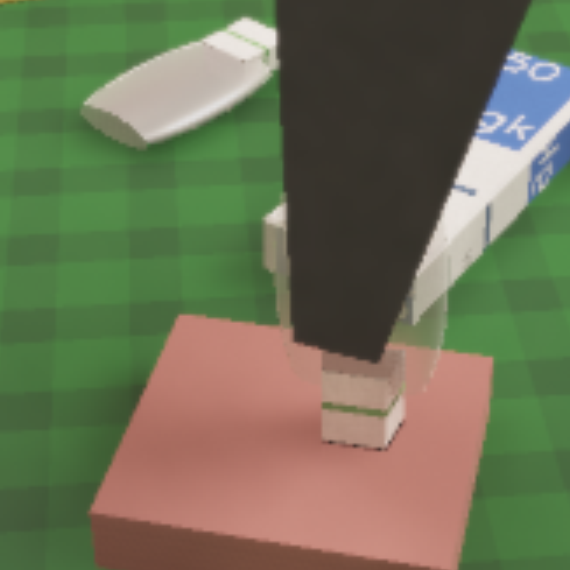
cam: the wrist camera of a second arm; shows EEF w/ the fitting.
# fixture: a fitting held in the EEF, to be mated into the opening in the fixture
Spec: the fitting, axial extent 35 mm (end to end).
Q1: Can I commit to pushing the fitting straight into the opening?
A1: Yes. It's lined up and straight, so slide it straight in.
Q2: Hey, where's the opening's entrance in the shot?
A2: [358, 430]
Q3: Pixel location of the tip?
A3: [357, 429]
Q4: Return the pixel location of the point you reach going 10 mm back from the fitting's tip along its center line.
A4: [359, 363]
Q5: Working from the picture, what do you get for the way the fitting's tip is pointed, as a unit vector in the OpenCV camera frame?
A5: [0.00, 0.79, 0.61]
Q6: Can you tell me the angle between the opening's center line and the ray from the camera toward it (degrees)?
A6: 47.1°
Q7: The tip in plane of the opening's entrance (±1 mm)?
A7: yes
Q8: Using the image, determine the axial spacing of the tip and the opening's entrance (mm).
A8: 0 mm
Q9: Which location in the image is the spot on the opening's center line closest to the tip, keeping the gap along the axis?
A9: [358, 429]
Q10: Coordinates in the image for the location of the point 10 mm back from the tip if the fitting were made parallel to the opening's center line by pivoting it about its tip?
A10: [359, 363]
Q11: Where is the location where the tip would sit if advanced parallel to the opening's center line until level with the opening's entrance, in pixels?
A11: [357, 430]
